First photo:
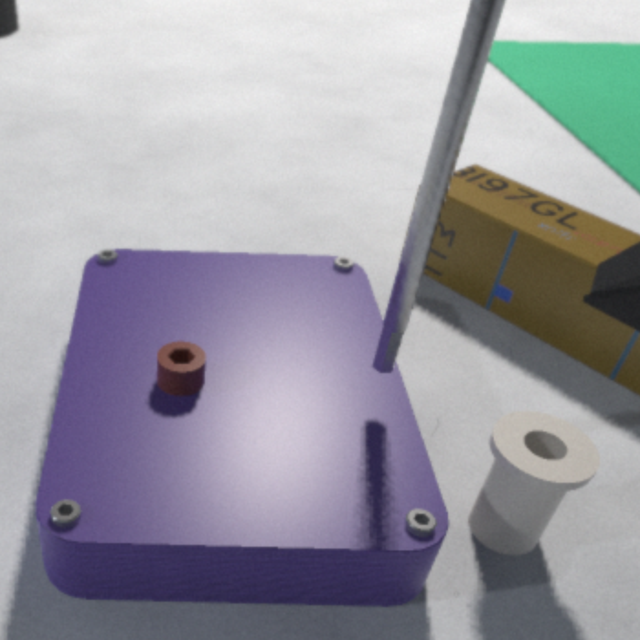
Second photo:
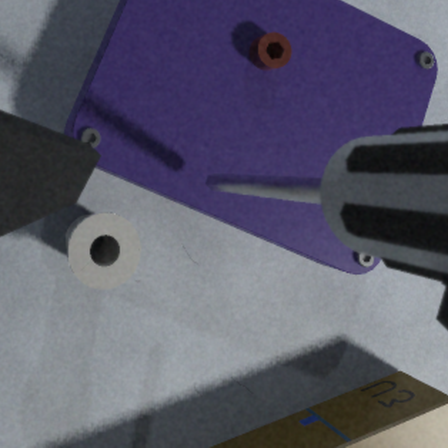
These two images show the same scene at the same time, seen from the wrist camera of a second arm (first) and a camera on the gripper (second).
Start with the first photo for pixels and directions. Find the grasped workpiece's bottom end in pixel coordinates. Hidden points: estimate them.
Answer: (382, 367)
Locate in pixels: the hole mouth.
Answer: (181, 356)
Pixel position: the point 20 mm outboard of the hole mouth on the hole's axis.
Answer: (184, 266)
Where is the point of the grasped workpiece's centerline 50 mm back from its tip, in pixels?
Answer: (459, 101)
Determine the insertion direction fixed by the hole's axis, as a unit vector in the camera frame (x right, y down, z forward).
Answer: [-0.03, 0.74, 0.67]
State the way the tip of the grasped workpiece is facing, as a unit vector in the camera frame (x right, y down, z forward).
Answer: [-0.03, 0.72, 0.69]
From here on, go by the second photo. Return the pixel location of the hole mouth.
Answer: (274, 50)
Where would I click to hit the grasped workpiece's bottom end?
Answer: (213, 181)
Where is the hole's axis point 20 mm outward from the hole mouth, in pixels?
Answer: (309, 38)
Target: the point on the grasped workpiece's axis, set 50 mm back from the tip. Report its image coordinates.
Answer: (295, 188)
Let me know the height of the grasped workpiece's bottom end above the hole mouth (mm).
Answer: 1.7 mm
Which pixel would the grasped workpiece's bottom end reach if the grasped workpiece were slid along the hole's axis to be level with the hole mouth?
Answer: (210, 181)
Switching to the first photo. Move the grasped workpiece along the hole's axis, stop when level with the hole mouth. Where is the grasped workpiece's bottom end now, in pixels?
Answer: (380, 374)
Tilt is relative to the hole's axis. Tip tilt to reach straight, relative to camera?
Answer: 2° toward the camera.
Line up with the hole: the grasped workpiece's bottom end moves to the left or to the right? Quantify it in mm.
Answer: Left, 38.2 mm
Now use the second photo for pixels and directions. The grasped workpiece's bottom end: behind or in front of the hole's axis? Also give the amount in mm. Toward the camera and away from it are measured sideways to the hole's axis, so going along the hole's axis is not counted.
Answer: In front, 22.5 mm
